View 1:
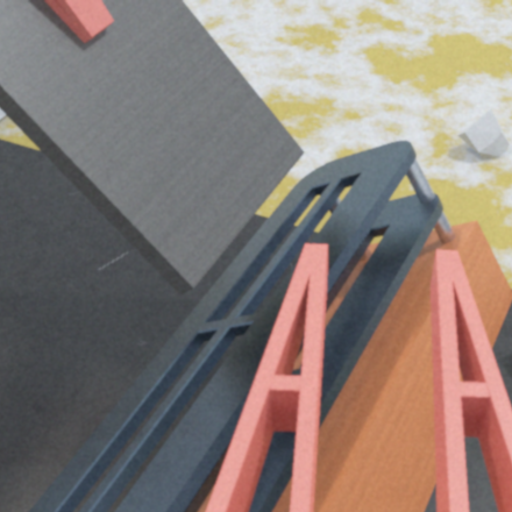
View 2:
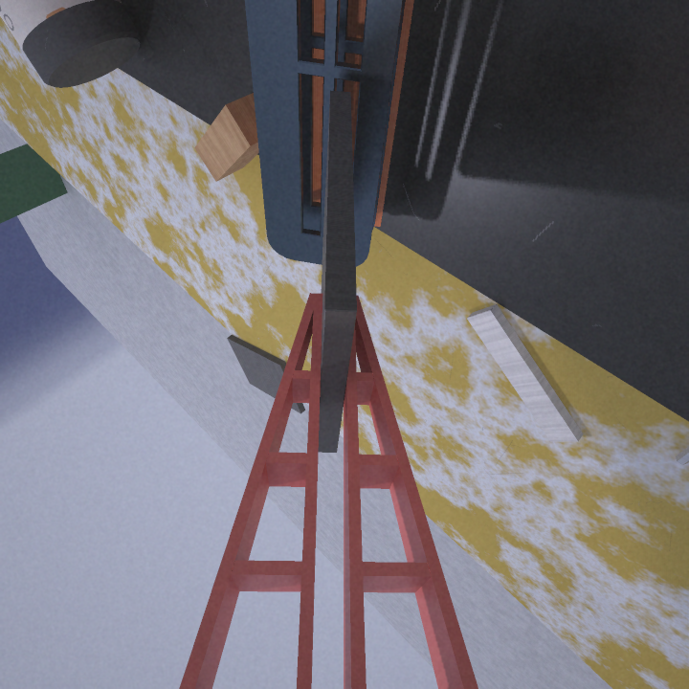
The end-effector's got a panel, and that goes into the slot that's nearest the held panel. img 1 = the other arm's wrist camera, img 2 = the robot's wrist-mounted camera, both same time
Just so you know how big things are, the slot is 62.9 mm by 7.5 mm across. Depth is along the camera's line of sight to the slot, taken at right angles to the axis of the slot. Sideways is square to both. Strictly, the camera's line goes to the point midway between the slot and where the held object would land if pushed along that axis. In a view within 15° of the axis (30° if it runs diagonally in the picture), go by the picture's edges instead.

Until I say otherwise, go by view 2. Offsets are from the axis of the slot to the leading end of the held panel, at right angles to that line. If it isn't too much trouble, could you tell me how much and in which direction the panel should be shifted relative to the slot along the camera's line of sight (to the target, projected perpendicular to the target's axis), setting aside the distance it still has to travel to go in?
2.6 mm away from the camera
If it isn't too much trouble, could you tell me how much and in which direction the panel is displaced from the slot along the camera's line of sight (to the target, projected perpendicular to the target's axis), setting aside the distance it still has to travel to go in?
2.6 mm toward the camera
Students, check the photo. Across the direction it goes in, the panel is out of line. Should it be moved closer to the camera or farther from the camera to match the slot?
Farther
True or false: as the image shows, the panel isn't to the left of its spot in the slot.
False
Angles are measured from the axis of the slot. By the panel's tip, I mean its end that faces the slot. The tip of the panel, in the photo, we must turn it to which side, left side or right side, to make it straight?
right
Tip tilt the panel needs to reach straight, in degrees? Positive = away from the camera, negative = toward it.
-2.9°
